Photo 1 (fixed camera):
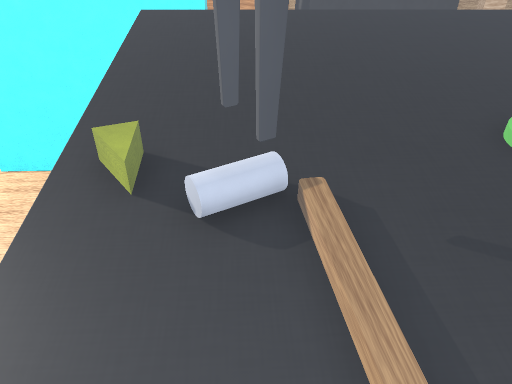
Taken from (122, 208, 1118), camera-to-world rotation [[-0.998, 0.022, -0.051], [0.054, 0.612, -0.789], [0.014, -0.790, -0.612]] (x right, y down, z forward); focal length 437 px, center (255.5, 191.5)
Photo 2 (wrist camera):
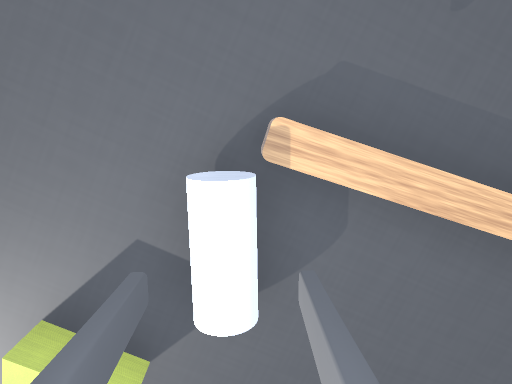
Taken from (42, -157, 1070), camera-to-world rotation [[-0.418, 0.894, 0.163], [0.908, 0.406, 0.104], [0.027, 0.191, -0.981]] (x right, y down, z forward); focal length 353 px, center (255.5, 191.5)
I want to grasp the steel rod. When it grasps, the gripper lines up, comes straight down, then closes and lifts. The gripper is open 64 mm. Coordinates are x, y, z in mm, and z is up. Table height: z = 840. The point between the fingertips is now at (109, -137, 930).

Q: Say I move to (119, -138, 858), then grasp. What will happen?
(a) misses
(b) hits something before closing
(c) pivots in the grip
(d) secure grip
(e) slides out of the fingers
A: d

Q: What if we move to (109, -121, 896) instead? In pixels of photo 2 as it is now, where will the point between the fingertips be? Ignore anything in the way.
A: (256, 269)

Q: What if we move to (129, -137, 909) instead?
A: (209, 303)

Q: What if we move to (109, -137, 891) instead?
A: (228, 254)

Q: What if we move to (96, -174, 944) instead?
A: (143, 237)

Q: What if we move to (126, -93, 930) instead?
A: (298, 357)

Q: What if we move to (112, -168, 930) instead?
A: (153, 265)
